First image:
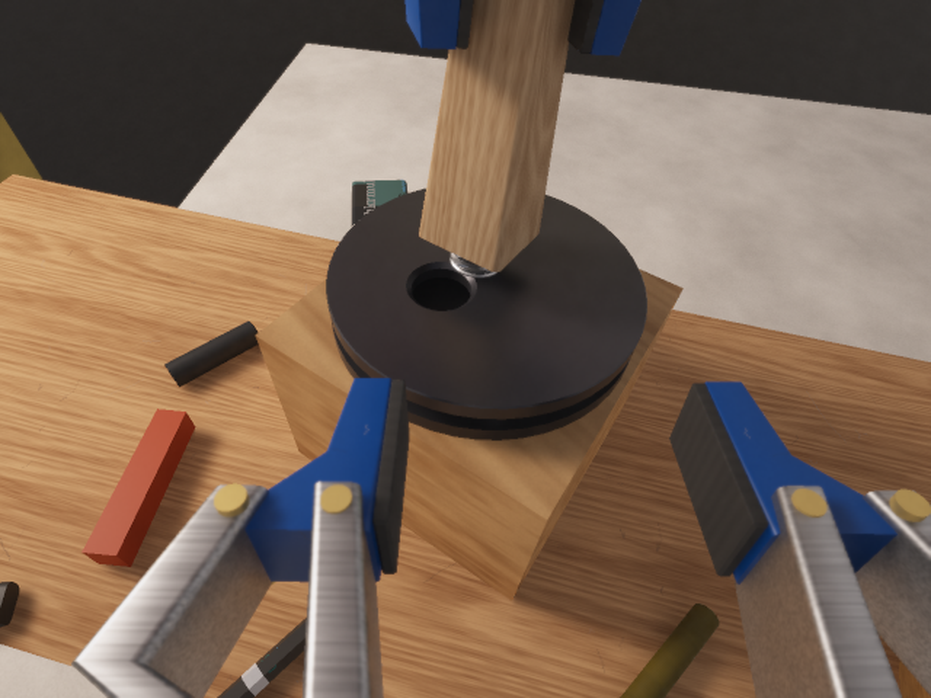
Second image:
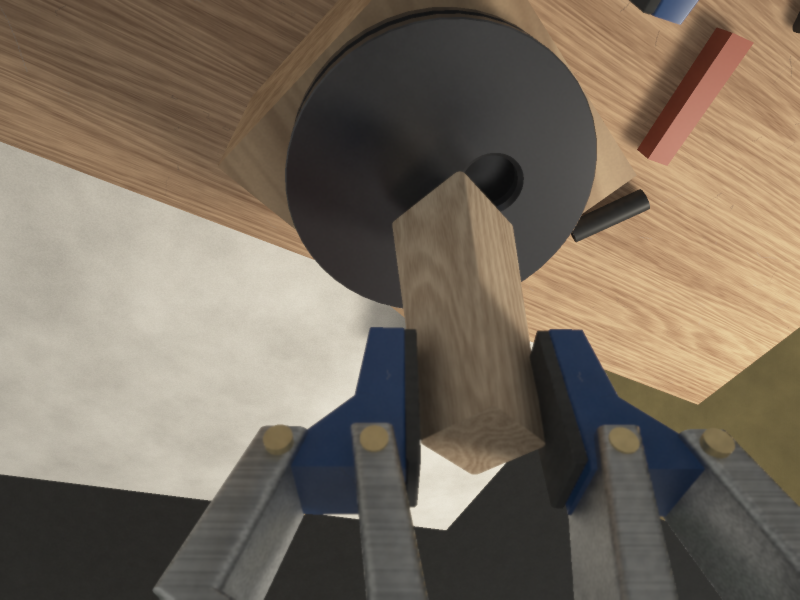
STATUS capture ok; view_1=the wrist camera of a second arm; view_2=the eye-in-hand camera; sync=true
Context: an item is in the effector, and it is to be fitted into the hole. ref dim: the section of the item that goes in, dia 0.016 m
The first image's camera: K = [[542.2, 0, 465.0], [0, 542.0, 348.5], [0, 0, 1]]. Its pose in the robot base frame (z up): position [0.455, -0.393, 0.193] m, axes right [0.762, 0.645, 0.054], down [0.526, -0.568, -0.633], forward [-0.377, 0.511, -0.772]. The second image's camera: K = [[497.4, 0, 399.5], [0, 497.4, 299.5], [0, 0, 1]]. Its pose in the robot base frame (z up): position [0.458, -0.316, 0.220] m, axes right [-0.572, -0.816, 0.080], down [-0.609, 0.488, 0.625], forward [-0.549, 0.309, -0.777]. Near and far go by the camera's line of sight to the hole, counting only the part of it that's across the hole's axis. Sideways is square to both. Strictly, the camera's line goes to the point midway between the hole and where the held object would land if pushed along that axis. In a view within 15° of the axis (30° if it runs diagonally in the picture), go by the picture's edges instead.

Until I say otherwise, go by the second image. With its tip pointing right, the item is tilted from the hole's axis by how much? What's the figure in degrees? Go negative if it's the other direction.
5.6

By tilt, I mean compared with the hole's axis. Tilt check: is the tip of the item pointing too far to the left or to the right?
right

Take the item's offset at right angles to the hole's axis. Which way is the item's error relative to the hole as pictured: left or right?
Left

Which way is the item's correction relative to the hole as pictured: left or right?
Right

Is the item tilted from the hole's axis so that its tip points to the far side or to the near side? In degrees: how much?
1.3° to the near side

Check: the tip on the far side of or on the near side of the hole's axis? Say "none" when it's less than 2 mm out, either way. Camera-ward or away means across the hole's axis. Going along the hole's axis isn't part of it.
none

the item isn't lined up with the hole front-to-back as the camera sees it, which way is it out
back, away from the camera

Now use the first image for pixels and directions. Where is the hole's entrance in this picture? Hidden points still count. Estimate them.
[441, 285]

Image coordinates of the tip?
[475, 262]

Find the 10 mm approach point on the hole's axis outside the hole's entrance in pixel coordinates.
[442, 258]

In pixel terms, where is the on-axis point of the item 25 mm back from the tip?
[488, 186]

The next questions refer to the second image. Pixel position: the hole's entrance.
[490, 185]

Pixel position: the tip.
[450, 207]

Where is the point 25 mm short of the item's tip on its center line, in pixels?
[457, 257]

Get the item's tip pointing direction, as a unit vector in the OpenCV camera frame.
[0.00, -0.67, 0.74]

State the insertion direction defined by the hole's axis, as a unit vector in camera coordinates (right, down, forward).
[-0.08, -0.62, 0.78]

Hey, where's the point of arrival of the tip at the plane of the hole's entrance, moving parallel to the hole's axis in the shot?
[449, 206]

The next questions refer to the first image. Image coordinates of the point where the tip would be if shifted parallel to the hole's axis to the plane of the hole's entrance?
[475, 264]

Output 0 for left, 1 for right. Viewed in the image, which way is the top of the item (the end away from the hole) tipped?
1

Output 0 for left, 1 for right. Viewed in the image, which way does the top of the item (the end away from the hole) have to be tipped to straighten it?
0
